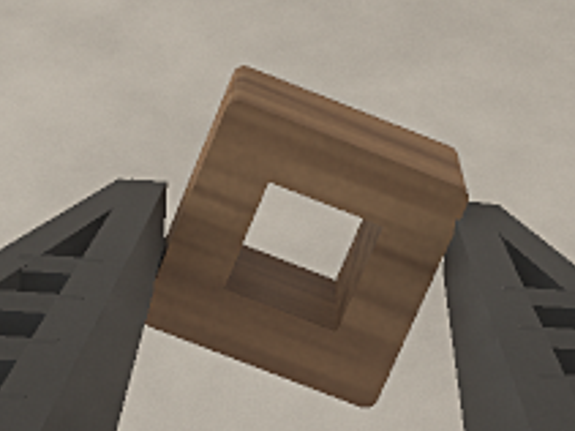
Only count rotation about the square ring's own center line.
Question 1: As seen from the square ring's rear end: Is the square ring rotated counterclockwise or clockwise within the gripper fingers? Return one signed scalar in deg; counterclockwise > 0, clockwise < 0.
-19

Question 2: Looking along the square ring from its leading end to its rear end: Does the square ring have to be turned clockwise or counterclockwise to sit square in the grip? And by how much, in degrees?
Clockwise, 19 degrees

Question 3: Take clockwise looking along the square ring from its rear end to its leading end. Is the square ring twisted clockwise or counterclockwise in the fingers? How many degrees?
Clockwise, 19 degrees
